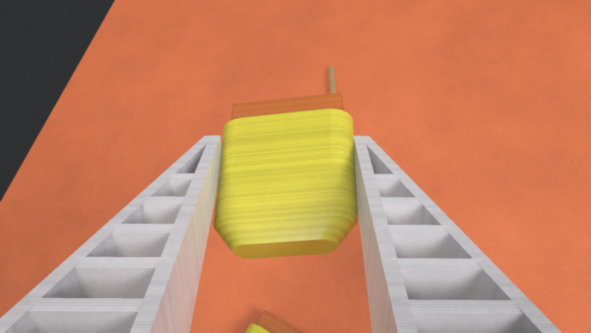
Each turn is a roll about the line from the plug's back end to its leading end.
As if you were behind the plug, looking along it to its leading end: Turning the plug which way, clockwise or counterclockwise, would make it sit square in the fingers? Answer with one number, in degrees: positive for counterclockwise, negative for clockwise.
-10
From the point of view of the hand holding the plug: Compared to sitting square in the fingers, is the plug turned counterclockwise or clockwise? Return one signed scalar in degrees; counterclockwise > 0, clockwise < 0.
10
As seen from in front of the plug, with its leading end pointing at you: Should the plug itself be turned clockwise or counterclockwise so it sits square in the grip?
Counterclockwise
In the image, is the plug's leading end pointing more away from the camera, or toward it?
Away
